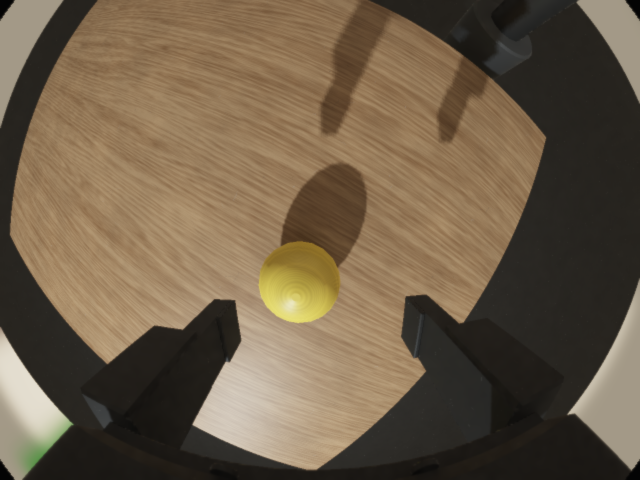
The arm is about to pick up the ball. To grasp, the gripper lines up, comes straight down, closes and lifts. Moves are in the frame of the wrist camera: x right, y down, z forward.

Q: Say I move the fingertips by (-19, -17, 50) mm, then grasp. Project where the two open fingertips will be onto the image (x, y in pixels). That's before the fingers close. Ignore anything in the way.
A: (235, 271) and (351, 270)

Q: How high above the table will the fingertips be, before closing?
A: 35 mm

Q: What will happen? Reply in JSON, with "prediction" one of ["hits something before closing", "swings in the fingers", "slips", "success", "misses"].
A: {"prediction": "success"}
